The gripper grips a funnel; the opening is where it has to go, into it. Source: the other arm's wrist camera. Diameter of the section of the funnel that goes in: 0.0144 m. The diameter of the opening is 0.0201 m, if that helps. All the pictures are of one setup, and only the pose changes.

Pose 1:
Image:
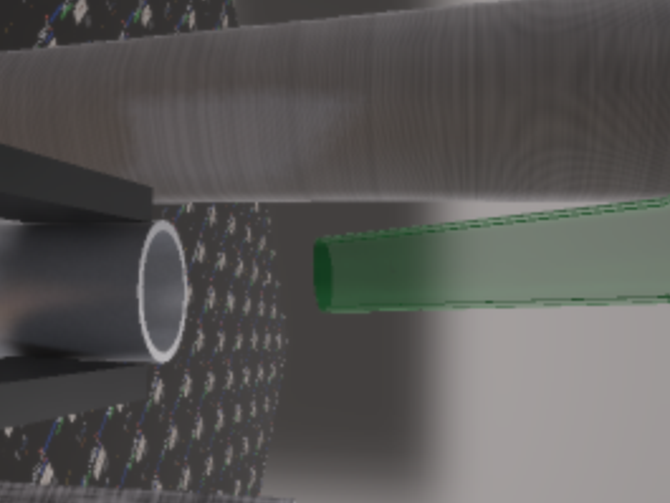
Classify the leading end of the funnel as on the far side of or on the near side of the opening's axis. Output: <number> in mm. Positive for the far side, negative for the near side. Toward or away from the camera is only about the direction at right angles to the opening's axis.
-2
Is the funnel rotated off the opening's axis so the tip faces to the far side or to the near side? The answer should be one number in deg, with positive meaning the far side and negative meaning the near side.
2
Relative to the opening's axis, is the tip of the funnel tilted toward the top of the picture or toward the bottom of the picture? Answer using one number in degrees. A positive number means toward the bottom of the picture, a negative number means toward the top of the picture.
4
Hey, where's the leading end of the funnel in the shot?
(321, 275)

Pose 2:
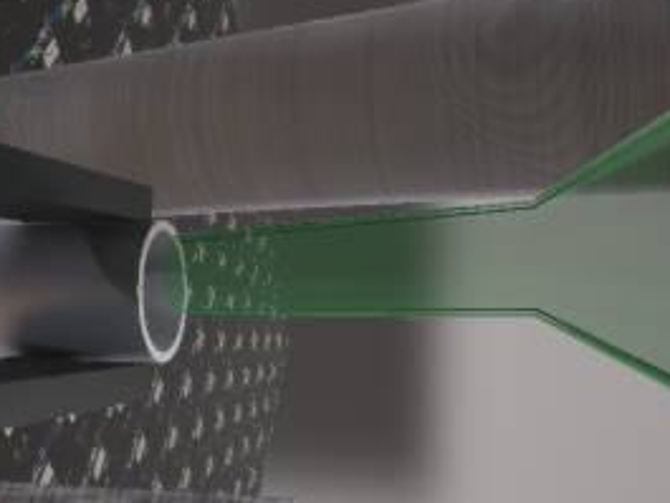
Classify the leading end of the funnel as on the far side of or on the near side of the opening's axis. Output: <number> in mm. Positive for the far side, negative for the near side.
-16
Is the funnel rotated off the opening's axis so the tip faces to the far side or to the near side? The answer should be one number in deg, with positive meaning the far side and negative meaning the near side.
6
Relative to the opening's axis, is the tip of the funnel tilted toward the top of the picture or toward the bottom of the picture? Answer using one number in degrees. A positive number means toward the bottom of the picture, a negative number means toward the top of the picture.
2
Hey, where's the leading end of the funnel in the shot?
(180, 274)
